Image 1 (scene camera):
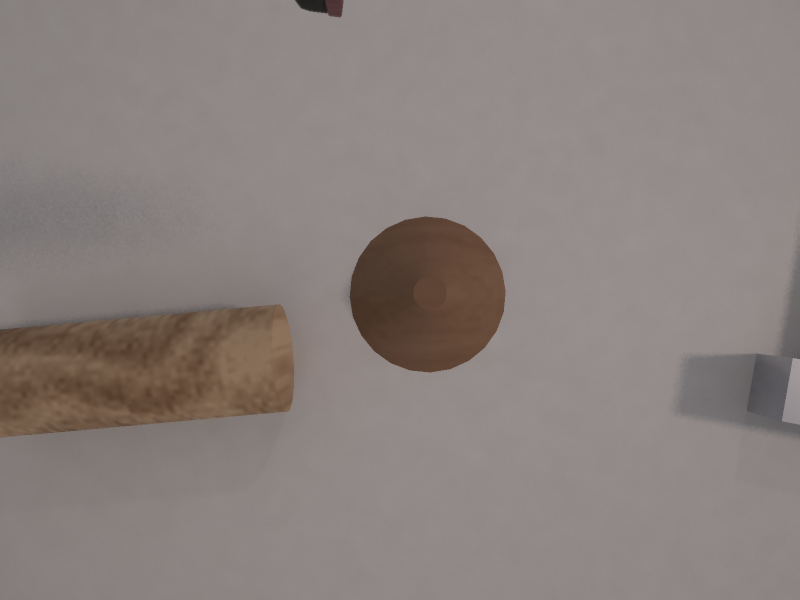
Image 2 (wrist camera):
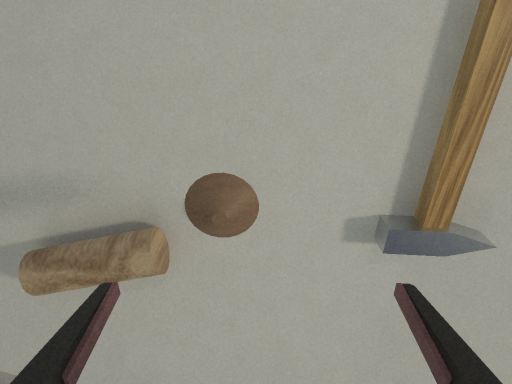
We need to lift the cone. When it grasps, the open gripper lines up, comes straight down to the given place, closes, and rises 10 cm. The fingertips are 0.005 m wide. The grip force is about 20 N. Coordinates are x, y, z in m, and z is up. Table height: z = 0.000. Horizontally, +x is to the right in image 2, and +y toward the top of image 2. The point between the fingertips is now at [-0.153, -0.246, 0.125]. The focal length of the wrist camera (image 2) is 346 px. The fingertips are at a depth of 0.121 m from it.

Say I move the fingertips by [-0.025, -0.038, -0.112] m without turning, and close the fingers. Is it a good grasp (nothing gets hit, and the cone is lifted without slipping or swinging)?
No.
